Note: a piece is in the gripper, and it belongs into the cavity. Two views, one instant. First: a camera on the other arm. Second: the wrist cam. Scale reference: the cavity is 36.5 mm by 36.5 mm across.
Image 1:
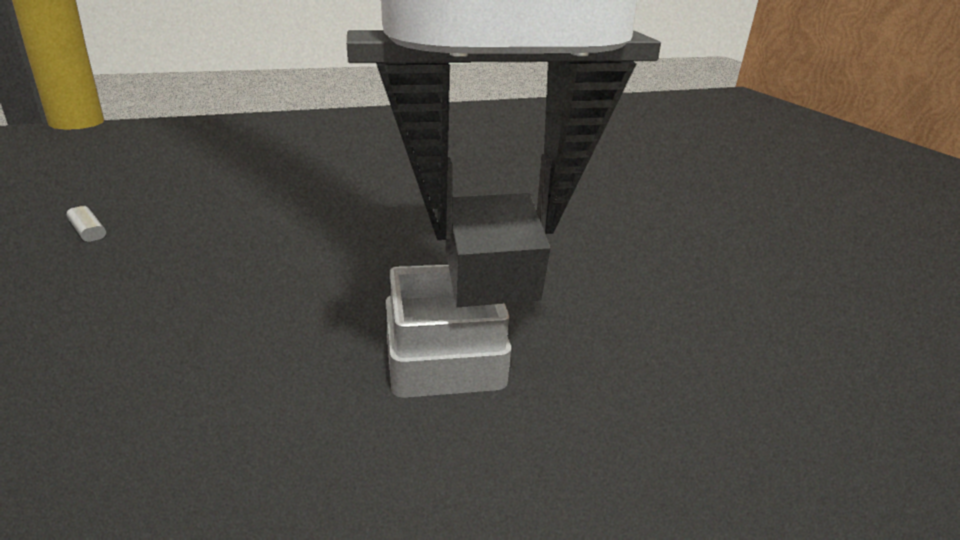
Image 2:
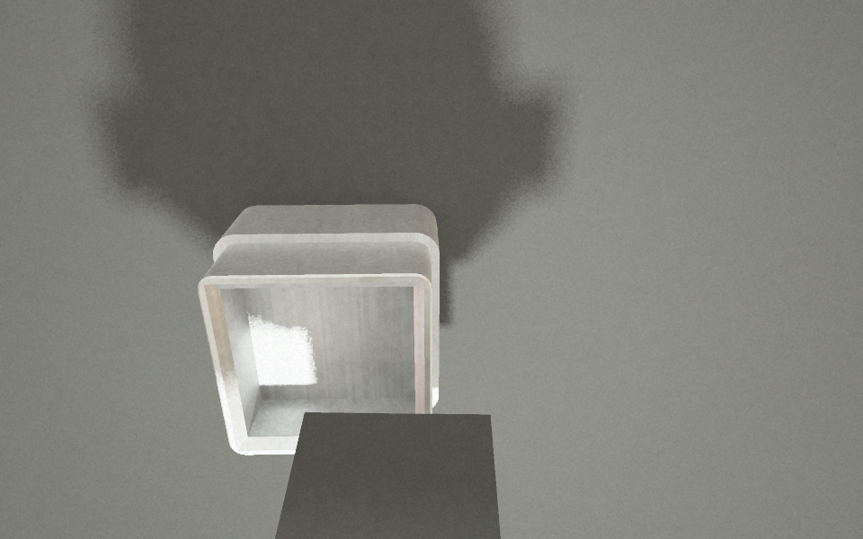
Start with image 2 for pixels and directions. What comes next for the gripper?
Tilt the piece's rear end 13° to the near side, pivoting on its leading end. Shift the piece 17.0 mm left and 8.7 mm to the near side. Then slide it straight in.
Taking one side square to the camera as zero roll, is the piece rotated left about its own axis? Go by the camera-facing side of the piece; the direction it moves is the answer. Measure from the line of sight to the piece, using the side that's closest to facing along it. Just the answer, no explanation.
yes
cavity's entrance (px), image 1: [446, 291]
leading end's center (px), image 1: [491, 274]
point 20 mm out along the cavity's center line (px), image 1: [448, 247]
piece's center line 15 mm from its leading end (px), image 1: [494, 245]
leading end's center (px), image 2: [400, 464]
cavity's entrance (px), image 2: [323, 372]
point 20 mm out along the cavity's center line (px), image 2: [306, 444]
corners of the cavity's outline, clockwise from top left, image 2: [216, 293], [413, 291], [415, 440], [245, 443]
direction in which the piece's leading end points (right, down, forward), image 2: [0.01, -0.63, 0.78]
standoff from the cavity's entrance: 13.7 mm
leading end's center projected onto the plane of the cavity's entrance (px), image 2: [402, 415]
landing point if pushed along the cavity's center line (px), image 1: [489, 304]
